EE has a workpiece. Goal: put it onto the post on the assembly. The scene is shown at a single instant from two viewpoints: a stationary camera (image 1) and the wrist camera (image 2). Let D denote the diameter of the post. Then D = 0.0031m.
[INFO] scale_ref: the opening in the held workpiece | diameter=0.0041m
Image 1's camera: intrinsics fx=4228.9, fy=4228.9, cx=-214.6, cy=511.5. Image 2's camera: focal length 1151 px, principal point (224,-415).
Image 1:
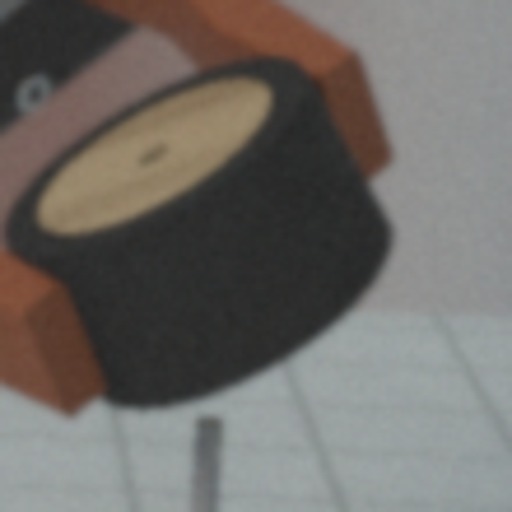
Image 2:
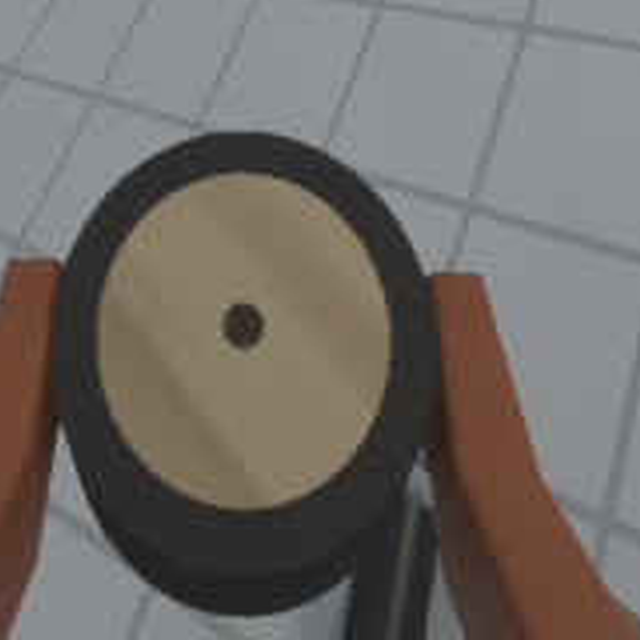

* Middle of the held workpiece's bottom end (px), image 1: (244,312)
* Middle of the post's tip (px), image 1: (209,419)
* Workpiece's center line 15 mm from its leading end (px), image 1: (180,202)
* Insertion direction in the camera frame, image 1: [-0.04, 0.97, 0.26]
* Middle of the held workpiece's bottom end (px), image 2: (242,390)
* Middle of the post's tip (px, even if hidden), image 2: (328,416)
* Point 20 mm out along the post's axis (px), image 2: (232,344)
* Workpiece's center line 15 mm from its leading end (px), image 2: (242,346)
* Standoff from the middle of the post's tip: 11.9 mm
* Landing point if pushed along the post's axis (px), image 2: (298,431)
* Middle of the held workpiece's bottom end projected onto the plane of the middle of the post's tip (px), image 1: (236,415)
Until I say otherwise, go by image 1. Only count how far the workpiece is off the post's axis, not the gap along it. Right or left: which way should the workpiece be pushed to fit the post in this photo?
It should be pushed to the left.
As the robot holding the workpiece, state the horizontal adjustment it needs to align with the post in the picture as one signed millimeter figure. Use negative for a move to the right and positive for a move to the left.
+2.9 mm
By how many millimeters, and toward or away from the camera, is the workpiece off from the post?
3.0 mm away from the camera.
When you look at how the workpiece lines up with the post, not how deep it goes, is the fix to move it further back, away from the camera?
No
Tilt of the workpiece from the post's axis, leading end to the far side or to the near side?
Far side
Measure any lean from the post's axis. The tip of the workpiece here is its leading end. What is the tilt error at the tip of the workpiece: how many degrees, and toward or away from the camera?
14° away from the camera
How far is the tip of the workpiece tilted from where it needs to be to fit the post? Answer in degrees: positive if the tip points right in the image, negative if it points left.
+31°
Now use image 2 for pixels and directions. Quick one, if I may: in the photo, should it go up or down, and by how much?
Up, 3.1 mm
